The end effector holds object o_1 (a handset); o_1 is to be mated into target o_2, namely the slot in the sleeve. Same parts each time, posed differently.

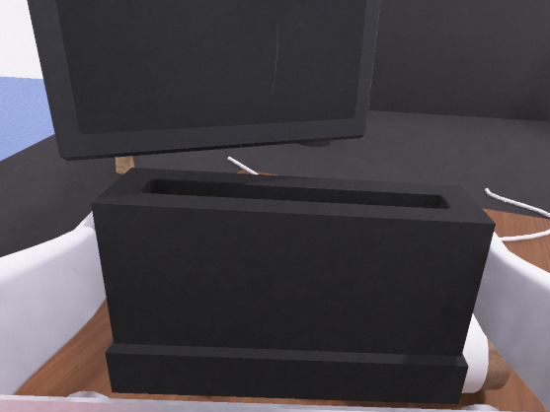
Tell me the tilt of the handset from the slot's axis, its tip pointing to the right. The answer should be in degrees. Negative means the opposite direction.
0.3
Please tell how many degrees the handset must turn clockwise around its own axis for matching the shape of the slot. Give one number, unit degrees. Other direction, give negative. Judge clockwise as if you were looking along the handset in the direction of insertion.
25.0
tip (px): (229, 144)
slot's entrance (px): (298, 193)
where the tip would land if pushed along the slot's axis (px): (230, 183)
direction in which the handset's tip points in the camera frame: [-0.06, 0.88, 0.47]

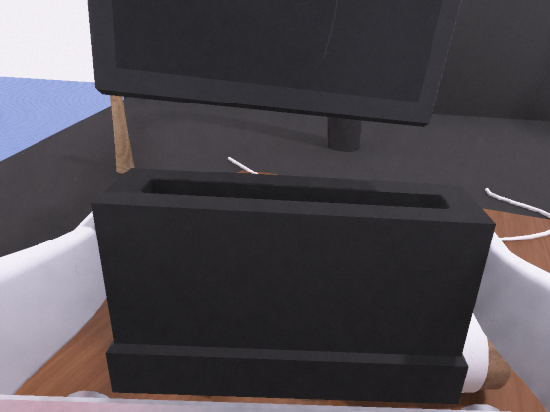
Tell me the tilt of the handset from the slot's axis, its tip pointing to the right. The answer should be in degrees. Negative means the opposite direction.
-4.3
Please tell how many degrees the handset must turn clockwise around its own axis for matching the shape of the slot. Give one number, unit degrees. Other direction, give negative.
8.1
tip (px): (272, 107)
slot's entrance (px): (298, 193)
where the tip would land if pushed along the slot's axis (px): (271, 192)
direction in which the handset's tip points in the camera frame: [-0.14, 0.87, 0.47]

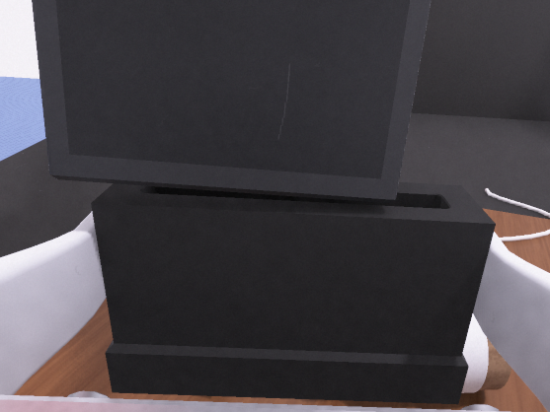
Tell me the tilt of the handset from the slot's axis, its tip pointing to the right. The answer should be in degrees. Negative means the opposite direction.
-3.0
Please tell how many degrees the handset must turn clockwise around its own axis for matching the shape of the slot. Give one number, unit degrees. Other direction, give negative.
5.1
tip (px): (232, 187)
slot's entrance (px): (298, 193)
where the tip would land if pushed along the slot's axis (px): (232, 205)
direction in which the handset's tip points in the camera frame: [-0.11, 0.93, 0.36]

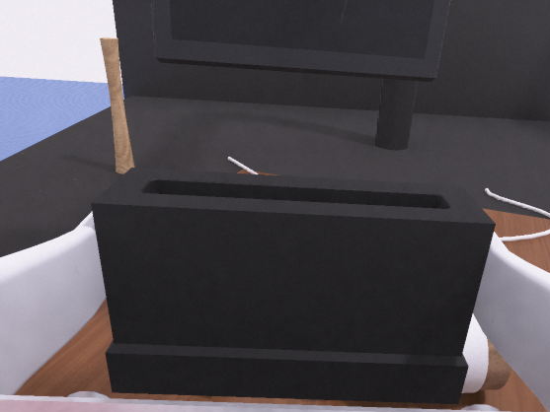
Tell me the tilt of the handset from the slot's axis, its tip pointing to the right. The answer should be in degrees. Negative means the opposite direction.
-0.9
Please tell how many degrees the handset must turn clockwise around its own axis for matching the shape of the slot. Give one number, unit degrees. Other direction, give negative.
5.2
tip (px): (299, 71)
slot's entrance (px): (298, 193)
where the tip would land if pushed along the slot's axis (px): (295, 165)
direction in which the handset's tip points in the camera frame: [-0.08, 0.90, 0.43]

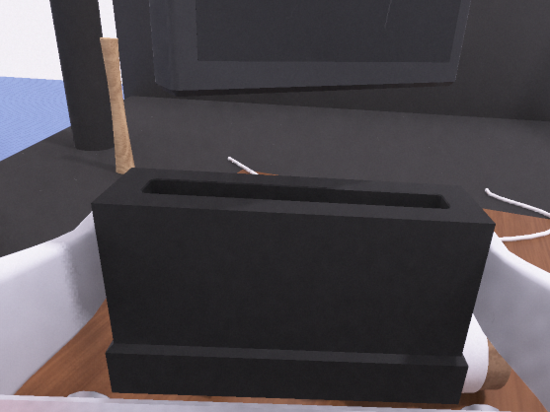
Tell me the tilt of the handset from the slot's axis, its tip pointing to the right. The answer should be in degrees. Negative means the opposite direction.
-0.5
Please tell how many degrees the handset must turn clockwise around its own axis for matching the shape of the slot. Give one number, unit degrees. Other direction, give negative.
35.4
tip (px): (331, 87)
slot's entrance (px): (298, 193)
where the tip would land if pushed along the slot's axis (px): (323, 200)
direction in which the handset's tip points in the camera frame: [-0.07, 0.90, 0.44]

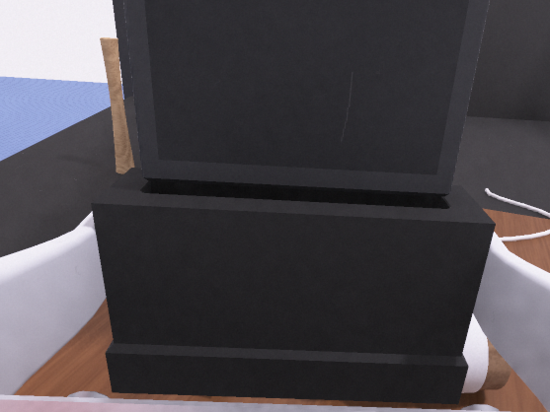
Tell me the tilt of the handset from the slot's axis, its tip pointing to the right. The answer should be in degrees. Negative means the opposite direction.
0.0
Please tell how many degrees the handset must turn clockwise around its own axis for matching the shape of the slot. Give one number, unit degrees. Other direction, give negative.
0.0
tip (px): (298, 184)
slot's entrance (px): (298, 193)
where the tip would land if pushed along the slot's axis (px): (298, 193)
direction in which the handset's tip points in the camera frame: [-0.06, 0.90, 0.44]

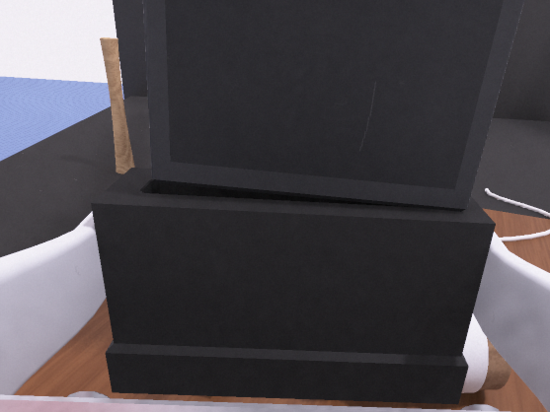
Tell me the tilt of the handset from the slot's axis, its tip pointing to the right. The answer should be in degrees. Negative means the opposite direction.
-2.6
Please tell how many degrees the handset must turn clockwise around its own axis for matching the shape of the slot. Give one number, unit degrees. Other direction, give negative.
0.0
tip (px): (312, 192)
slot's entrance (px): (298, 193)
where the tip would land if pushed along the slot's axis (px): (312, 199)
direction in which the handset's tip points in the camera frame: [-0.11, 0.89, 0.44]

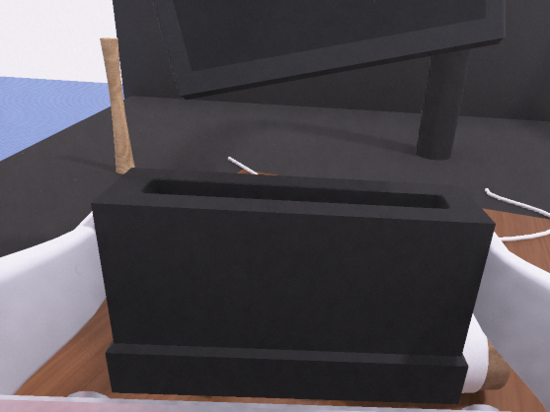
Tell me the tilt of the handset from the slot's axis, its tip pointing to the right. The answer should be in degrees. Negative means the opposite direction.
13.2
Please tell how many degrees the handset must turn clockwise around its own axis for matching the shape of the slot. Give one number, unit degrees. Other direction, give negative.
0.3
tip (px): (338, 70)
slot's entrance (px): (298, 193)
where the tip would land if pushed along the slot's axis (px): (329, 188)
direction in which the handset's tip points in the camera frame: [0.17, 0.89, 0.43]
